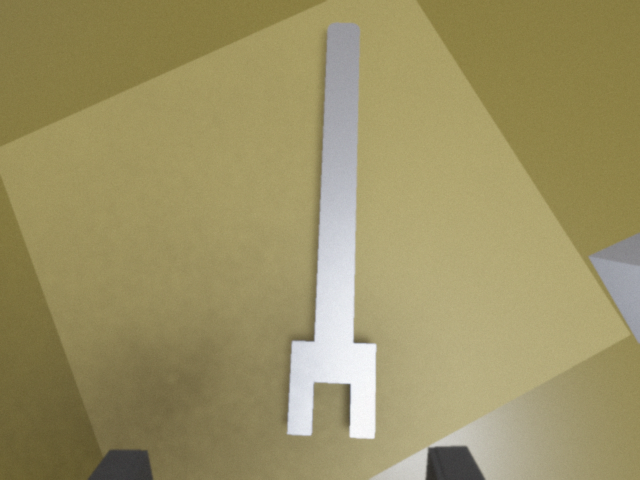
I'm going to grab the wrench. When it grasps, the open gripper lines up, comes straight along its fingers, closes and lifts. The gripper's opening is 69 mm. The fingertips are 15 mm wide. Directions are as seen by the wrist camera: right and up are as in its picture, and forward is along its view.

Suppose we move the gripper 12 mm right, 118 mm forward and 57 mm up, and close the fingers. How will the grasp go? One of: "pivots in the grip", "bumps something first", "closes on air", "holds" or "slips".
holds
